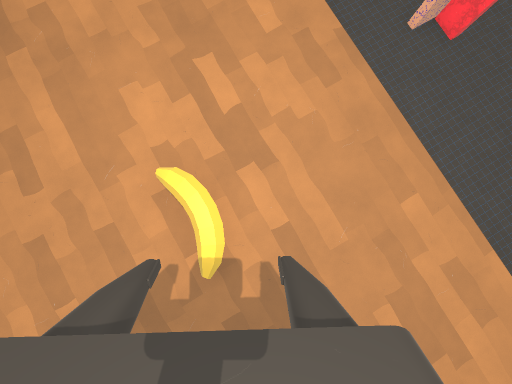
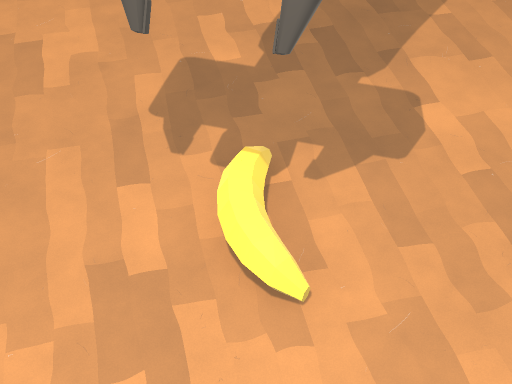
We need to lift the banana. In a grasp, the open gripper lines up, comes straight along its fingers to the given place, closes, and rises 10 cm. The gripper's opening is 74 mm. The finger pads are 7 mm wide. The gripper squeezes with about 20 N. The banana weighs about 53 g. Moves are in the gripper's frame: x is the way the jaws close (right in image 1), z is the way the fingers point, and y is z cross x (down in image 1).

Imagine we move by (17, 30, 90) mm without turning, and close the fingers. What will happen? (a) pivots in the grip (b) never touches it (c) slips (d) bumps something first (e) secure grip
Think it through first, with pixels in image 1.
Open fingertips: (211, 228) and (283, 226)
Their height above the table: 12 mm
Way in: a finger hits the banana at (208, 240).
Answer: d

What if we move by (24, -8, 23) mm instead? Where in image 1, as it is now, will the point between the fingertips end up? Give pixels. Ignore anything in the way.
(256, 229)

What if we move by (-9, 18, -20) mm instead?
(202, 308)

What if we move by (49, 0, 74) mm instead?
(281, 207)

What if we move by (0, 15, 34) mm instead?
(225, 248)

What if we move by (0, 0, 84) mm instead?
(229, 203)

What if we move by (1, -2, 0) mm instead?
(221, 259)

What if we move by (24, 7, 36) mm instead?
(256, 237)

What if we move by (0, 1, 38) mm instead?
(225, 230)
